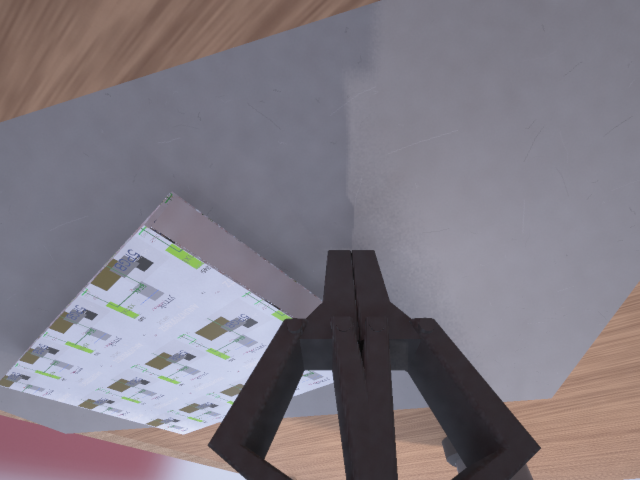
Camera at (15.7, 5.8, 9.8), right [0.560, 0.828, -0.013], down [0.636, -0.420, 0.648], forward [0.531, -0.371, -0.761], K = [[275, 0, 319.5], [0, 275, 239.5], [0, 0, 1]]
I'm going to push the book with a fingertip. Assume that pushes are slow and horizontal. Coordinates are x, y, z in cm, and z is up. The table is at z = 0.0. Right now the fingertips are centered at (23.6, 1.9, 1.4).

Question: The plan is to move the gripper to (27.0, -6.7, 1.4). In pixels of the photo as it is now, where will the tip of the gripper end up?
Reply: (257, 353)

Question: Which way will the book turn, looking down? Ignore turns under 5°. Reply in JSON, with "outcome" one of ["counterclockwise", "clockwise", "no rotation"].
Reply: {"outcome": "clockwise"}

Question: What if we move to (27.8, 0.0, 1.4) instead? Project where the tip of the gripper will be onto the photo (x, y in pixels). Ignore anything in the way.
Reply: (357, 327)

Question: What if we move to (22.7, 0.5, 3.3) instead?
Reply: (310, 303)

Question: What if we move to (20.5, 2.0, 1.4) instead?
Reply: (309, 219)

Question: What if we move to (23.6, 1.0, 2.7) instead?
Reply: (332, 299)
